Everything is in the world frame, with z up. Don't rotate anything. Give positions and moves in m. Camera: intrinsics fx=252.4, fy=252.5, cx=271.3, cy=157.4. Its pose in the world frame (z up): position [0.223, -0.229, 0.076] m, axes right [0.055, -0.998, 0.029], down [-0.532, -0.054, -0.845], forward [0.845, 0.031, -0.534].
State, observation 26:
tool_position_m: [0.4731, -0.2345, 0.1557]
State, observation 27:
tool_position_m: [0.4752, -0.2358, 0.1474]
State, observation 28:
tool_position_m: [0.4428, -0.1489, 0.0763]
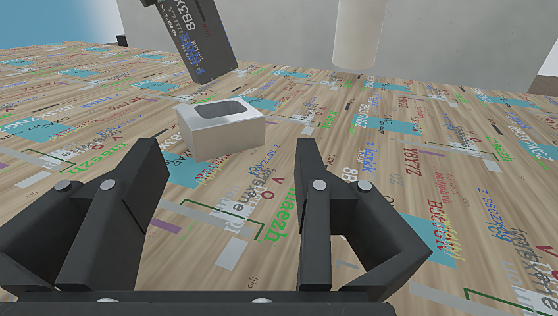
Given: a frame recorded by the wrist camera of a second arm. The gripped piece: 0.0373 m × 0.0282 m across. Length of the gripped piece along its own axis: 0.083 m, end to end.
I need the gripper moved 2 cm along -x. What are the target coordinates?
[0.4228, -0.1489, 0.0763]
